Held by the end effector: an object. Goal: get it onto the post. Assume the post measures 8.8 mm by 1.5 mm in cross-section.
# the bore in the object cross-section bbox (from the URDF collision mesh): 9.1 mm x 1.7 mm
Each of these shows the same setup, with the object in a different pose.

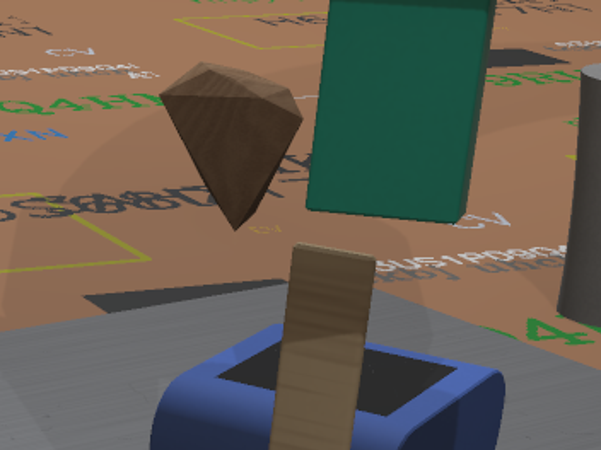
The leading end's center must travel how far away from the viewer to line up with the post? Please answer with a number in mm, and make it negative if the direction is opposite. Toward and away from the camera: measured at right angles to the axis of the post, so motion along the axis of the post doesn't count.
7.1
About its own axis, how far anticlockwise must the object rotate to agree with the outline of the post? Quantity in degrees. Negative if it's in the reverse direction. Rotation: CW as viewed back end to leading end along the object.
-11.3
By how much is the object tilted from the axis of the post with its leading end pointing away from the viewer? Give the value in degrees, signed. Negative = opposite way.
-5.1

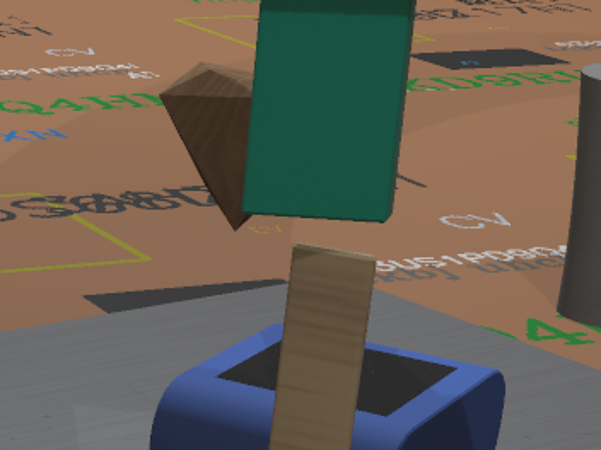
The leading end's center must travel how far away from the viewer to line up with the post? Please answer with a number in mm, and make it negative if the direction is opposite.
-0.5
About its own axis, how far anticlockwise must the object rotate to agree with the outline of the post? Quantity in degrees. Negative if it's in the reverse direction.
-14.8
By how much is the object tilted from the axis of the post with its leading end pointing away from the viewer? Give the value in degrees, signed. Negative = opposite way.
-7.3
